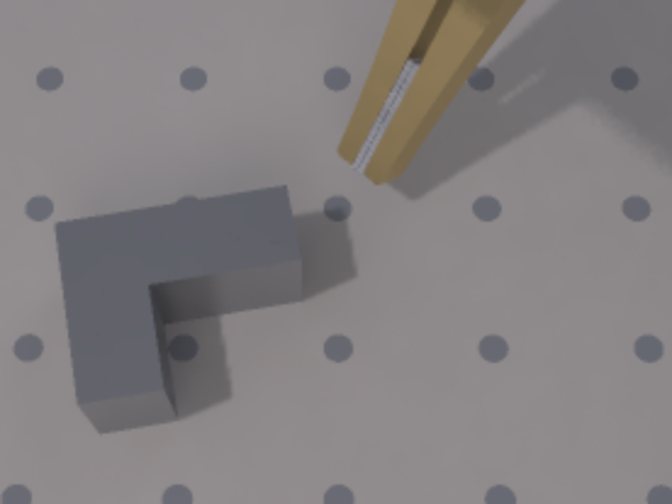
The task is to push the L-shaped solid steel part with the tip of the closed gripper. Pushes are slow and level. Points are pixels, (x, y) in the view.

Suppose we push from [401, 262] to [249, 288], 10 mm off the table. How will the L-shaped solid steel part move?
It slides along with almost no turn.
